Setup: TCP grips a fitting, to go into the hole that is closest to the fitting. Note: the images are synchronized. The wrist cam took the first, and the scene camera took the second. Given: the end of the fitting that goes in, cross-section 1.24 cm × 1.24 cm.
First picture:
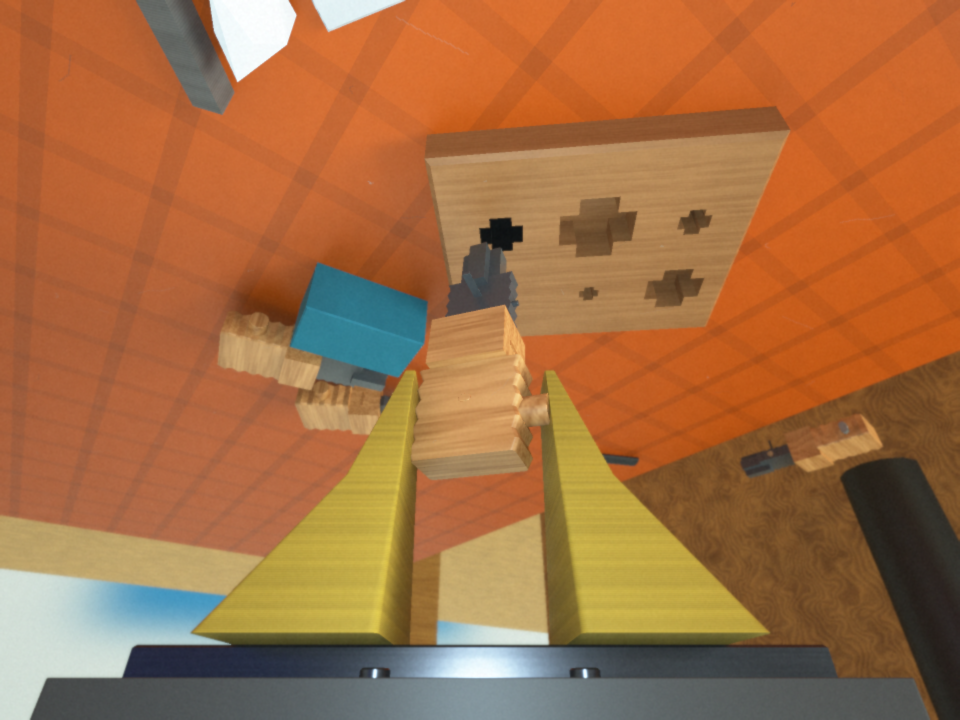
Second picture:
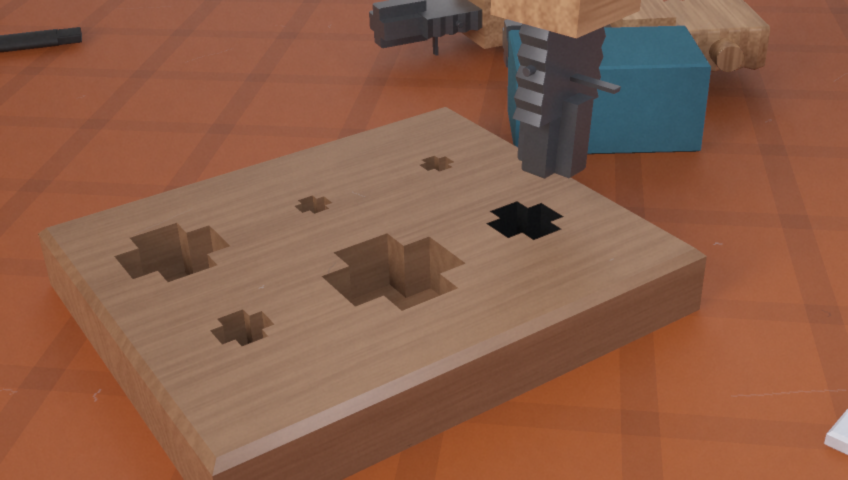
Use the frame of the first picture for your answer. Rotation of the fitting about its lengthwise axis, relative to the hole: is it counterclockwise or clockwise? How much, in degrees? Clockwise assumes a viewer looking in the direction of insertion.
16 degrees counterclockwise

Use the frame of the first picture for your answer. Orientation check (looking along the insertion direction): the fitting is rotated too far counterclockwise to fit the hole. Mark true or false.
True

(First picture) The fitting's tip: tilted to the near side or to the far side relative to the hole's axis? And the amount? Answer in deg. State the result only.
1 degree to the far side

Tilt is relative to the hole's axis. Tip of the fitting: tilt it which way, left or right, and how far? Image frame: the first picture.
3° to the left

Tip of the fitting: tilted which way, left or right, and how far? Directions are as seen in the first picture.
3° to the right

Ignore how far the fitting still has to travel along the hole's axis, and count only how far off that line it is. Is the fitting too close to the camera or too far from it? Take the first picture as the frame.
Too close

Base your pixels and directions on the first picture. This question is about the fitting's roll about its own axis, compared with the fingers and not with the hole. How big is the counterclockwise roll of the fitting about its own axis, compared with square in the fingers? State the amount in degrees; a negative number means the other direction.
+21

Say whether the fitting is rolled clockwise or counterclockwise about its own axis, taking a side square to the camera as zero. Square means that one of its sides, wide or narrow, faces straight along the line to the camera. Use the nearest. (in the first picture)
Counterclockwise

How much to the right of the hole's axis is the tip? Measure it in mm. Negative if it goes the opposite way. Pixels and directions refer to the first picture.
-5
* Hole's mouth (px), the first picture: x=501, y=235
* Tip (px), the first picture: x=485, y=257
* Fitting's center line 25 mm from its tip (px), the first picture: x=480, y=318
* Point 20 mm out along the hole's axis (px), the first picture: x=502, y=279
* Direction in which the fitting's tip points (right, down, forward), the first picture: [0.06, -0.81, 0.58]
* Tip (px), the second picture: x=551, y=164
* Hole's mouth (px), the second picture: x=525, y=220
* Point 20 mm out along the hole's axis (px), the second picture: x=527, y=128
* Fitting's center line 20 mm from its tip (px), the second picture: x=560, y=67
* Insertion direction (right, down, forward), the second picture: [0.03, 0.85, 0.52]
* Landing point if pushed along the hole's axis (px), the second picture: x=548, y=214
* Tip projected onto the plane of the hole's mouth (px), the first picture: x=485, y=234
